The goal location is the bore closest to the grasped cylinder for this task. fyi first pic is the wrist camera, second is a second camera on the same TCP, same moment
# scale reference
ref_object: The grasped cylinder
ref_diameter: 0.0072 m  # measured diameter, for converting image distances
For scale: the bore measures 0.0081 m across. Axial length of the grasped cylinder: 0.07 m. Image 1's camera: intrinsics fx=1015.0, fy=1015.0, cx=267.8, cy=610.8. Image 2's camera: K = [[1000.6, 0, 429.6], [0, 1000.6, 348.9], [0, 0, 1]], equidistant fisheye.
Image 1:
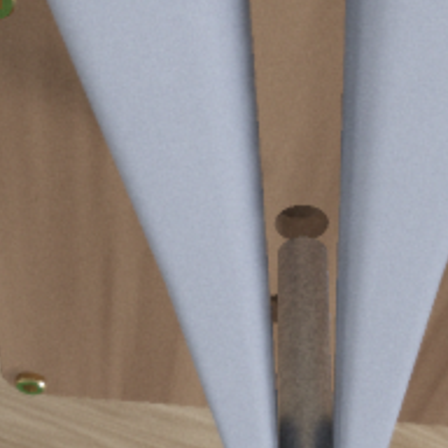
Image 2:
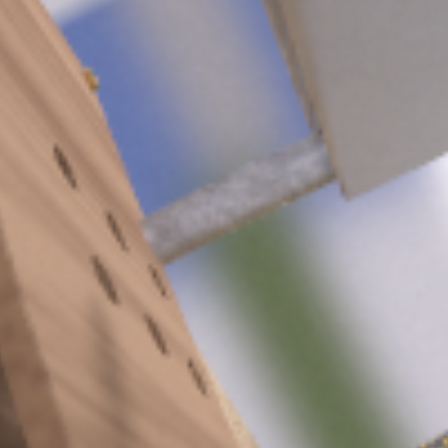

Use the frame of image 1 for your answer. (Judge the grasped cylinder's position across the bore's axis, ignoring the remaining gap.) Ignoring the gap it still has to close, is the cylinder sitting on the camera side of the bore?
Yes
